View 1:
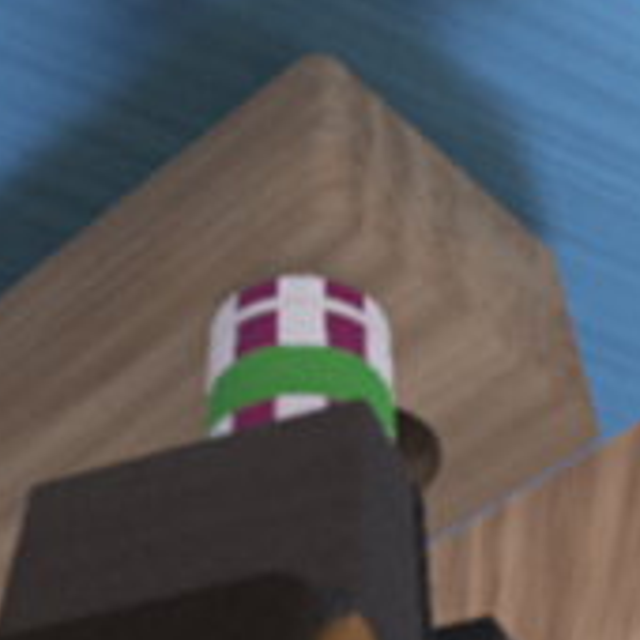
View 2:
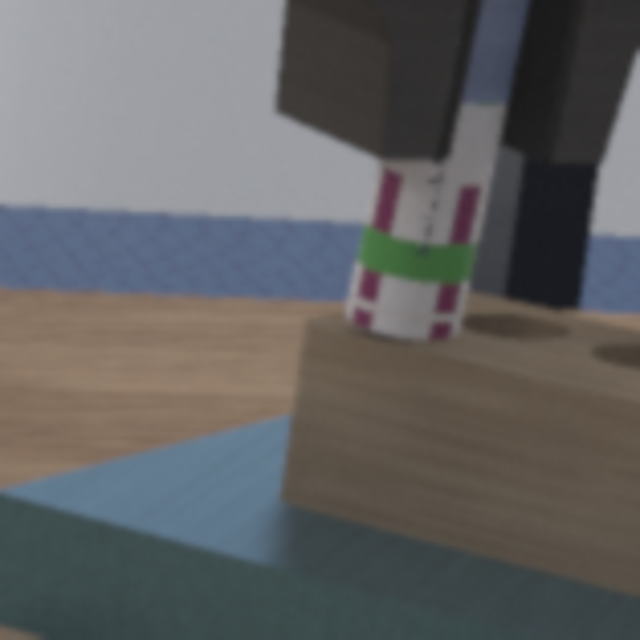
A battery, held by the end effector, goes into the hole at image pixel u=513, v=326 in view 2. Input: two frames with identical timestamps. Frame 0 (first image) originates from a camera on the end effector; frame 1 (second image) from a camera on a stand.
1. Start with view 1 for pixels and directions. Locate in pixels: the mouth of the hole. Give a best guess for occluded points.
(357, 461)

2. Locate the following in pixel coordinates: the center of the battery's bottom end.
(299, 335)

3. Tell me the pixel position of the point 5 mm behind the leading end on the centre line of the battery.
(299, 382)

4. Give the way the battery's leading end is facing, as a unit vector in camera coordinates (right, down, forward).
[0.00, -0.67, 0.74]

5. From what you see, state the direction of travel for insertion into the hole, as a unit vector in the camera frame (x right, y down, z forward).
[-0.04, -0.63, 0.78]

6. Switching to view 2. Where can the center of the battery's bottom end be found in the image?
(401, 325)

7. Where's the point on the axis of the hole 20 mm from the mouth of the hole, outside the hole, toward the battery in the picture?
(535, 171)

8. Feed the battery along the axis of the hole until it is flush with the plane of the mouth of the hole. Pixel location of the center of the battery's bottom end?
(400, 330)

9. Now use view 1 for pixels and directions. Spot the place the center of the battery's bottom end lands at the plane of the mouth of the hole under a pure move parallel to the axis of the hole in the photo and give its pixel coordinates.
(299, 330)

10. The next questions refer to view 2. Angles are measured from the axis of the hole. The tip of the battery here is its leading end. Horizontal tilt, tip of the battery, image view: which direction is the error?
Left

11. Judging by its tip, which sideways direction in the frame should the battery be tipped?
Right

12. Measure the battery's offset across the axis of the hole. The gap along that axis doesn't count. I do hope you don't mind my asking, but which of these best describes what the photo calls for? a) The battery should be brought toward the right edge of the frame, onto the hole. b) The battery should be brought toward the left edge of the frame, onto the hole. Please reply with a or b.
a

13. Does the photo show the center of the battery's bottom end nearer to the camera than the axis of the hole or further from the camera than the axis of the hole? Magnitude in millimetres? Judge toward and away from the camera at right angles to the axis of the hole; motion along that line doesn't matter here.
nearer, 9 mm

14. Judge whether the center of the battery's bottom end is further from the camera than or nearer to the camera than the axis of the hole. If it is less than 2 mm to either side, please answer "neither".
nearer

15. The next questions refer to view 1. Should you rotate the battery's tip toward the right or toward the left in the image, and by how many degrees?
Toward the left, 3°

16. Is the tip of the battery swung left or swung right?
It's swung right.
